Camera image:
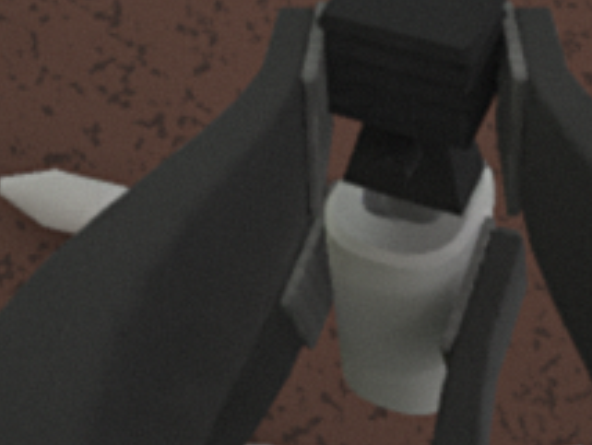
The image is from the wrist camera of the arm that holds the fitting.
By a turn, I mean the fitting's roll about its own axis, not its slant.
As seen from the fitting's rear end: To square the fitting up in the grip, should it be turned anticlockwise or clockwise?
anticlockwise
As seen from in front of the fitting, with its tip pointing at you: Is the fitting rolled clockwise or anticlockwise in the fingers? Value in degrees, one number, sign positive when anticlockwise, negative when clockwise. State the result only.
+21
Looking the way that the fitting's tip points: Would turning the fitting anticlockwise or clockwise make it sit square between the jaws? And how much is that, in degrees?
anticlockwise, 21 deg
